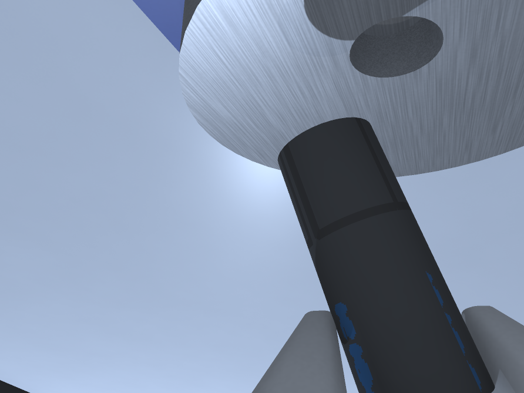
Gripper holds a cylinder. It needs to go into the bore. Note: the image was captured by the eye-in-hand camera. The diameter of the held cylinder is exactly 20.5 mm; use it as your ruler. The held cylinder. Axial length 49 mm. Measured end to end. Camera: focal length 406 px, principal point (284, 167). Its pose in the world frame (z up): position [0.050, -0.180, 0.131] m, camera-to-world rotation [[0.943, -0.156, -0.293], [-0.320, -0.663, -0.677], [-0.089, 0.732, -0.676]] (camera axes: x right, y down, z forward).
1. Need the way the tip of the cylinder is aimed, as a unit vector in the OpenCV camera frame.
[-0.31, -0.87, 0.39]
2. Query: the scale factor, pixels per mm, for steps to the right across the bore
4.5
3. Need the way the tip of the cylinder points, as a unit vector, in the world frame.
[-0.27, 0.41, -0.87]
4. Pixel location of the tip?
(324, 146)
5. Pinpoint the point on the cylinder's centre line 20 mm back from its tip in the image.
(361, 236)
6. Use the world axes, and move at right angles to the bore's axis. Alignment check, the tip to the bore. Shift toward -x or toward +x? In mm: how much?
17.0 mm +x
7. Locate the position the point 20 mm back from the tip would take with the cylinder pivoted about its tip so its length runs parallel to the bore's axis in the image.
(331, 242)
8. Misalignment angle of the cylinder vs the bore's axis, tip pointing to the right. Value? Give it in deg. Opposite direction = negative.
-16.1
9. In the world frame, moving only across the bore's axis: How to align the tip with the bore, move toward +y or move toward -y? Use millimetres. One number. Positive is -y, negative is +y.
+6.2
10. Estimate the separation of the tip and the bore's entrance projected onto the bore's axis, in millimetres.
25.0
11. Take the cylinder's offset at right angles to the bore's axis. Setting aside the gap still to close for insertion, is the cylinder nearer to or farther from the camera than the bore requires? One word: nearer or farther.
nearer
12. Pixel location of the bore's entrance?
(395, 50)
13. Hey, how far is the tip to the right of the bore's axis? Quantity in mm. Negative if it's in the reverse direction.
-17.5
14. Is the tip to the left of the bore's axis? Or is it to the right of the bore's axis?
Left
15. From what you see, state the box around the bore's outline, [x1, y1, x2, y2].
[349, 16, 443, 77]
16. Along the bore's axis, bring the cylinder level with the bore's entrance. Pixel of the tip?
(317, 49)
